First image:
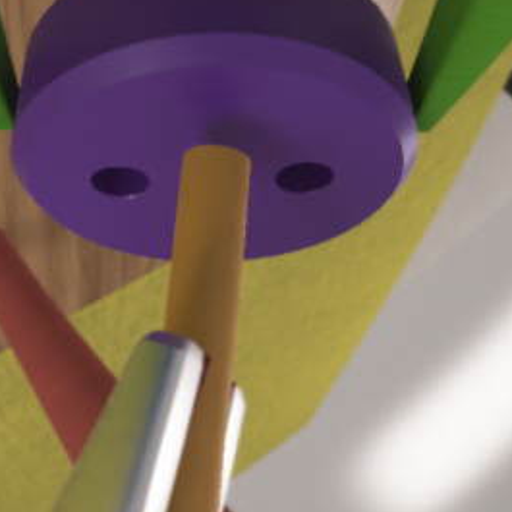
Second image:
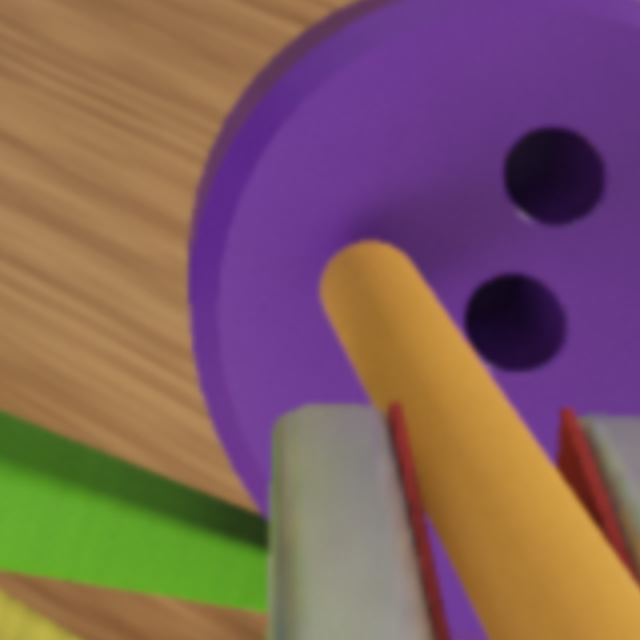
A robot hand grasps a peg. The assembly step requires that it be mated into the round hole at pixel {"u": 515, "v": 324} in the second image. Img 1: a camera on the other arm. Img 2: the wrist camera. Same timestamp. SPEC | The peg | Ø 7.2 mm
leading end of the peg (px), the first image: (216, 160)
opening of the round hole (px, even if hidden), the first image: (212, 181)
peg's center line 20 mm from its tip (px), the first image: (198, 346)
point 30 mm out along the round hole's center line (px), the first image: (218, 422)
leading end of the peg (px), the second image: (369, 289)
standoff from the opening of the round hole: 4 mm
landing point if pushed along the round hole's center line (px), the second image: (361, 274)
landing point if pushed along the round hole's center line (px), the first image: (215, 126)
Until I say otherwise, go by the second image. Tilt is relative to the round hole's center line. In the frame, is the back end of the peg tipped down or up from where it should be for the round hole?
down
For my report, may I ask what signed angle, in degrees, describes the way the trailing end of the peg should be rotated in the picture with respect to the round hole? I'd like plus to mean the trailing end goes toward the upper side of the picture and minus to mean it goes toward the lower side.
+8°
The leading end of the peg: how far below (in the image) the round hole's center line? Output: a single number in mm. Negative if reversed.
-3
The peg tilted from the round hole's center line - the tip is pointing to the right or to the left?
left
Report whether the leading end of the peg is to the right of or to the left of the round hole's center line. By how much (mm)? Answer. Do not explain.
11 mm left
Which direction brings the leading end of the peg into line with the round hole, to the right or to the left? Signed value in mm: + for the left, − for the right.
-11
